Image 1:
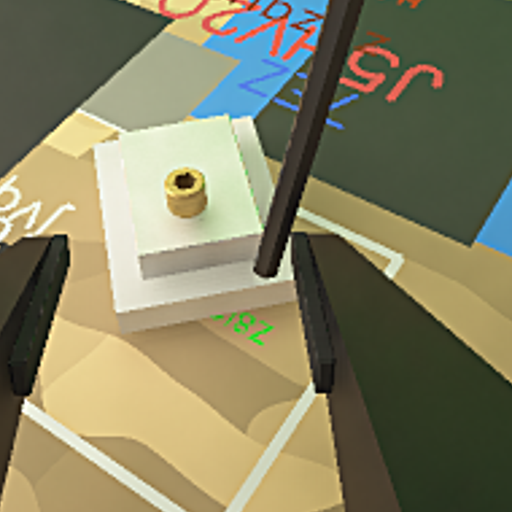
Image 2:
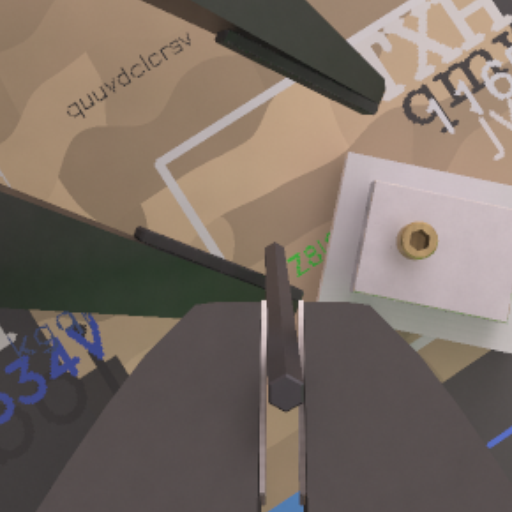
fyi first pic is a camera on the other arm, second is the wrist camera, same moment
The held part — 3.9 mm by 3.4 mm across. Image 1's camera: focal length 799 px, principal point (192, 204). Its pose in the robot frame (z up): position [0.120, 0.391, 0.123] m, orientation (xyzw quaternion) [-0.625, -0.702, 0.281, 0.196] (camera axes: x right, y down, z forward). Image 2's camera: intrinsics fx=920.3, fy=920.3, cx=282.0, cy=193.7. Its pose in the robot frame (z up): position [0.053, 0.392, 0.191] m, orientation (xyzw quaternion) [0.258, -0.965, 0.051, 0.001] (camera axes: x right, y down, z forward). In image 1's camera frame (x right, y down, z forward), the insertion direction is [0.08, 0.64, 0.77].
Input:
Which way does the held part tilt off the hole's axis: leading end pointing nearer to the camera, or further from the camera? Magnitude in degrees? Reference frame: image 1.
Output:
4° nearer

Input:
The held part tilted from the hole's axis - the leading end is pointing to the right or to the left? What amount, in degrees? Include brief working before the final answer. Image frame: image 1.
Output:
Leading end at (265, 270)
30 mm back along its center line: (313, 109)
If it were straight, that would be at (263, 121)
The difference has a component of 51.8 px to the right
At about 8.56 px/mm, that's 51.8 / 8.56 = 6.1 mm
Its tail end leans asin(6.1 / 30) = 12° that way, so its leading end points to the left
=> 12° left

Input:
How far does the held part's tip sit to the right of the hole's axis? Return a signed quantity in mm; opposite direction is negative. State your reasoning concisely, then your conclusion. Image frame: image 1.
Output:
Leading end at (265, 270), hole at (184, 181)
Gap along the axis ≈ 7.2 mm
Pushed straight in, it lands at (265, 297)
Its miss has a component of 71.5 px to the right
Scale that way ≈ 6.17 px/mm
Offset = 71.5 / 6.17 = 11.6 mm
=> 11.6

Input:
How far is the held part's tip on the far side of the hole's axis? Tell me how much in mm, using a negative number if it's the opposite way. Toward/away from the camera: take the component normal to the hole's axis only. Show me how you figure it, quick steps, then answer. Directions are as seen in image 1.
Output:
Leading end at (265, 270), hole at (184, 181)
Gap along the axis ≈ 7.2 mm
Pushed straight in, it lands at (265, 297)
Its miss has a component of 121.3 px nearer to the camera
Scale that way ≈ 4.89 px/mm
Offset = 121.3 / 4.89 = 24.8 mm
=> -24.8
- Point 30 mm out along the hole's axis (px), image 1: (167, 42)
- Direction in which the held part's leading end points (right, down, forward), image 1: [-0.12, 0.69, 0.71]
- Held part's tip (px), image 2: (274, 252)
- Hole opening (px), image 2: (419, 240)
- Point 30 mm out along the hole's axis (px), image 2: (454, 230)
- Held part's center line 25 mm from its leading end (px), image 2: (277, 282)
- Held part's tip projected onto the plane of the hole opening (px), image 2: (273, 253)

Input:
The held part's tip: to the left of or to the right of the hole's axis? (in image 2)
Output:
Left

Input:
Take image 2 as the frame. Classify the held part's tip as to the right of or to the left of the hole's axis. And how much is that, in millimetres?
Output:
27.3 mm left
